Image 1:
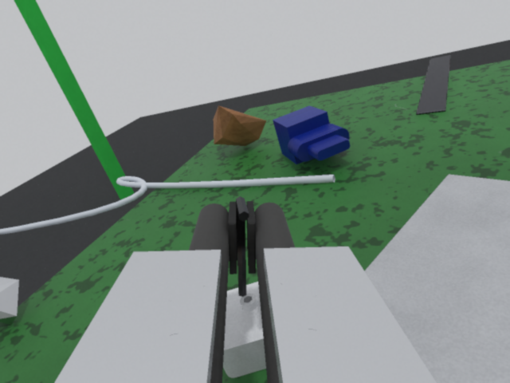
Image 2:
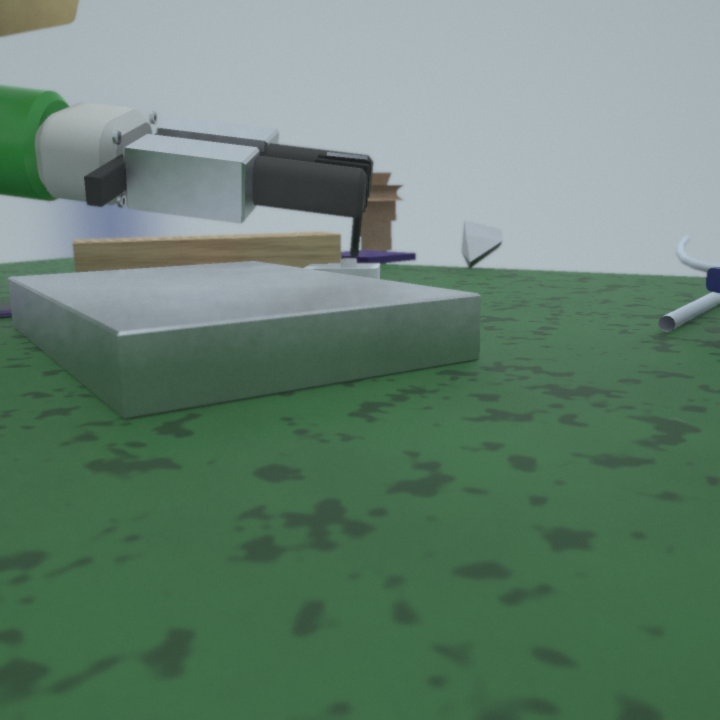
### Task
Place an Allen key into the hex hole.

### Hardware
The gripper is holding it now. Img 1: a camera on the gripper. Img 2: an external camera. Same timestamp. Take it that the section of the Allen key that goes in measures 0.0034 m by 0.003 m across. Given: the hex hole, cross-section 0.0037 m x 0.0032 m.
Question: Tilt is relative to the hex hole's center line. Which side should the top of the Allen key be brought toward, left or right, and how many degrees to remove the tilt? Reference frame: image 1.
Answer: Left, 18°

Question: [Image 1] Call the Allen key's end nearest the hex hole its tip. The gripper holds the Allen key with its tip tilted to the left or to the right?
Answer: The tip is tilted to the left.

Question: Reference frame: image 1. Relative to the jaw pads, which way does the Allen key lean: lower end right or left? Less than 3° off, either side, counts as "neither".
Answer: neither

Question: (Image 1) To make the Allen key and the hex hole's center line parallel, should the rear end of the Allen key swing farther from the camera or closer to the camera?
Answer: closer

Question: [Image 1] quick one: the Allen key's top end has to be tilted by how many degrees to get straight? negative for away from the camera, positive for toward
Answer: +4°
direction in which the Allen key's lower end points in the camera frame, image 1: [0.01, 0.95, 0.31]
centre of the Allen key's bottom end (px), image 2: (354, 255)
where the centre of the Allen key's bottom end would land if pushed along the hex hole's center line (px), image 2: (354, 258)
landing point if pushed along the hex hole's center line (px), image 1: (243, 296)
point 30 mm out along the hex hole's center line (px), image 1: (221, 235)
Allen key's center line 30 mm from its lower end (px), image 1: (240, 221)
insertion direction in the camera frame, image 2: [0.02, 0.98, 0.21]

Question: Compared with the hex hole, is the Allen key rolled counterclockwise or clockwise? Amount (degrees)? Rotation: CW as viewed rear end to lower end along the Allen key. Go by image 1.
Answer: counterclockwise, 2°
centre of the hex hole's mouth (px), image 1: (247, 299)
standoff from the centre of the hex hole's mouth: 0.0012 m
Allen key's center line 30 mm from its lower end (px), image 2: (360, 179)
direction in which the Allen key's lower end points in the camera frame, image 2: [-0.09, 0.86, 0.49]

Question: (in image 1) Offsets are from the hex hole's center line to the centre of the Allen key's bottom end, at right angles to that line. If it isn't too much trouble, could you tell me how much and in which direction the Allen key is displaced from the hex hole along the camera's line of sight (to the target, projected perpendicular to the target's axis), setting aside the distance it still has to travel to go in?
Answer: 2.3 mm away from the camera
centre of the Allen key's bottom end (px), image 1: (242, 294)
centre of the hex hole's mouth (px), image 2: (348, 259)
